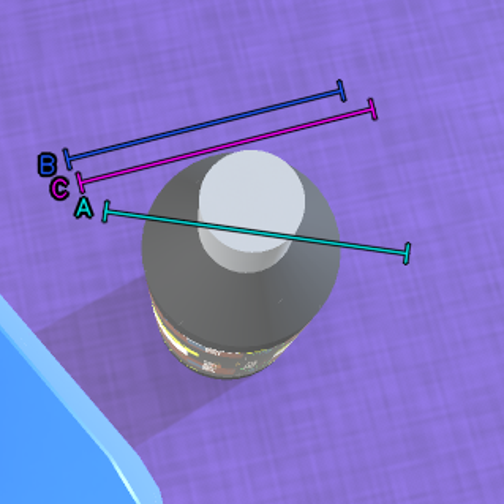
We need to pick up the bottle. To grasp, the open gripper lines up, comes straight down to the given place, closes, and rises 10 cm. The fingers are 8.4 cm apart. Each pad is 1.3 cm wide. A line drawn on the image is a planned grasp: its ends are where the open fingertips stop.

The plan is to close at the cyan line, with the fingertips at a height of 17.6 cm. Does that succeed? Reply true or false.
true
